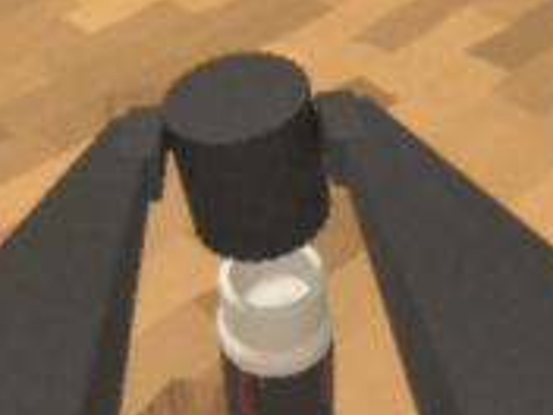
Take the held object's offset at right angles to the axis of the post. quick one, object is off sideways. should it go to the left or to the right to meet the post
to the right
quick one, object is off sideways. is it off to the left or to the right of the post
to the left
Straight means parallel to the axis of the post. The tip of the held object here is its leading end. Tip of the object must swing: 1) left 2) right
1
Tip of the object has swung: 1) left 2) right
2
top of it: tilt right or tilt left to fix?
right
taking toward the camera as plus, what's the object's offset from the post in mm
+6.6 mm
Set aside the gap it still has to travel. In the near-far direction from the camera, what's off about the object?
It's too near the camera.
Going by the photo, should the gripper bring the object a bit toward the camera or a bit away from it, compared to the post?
A bit away from the camera, 6.6 mm.
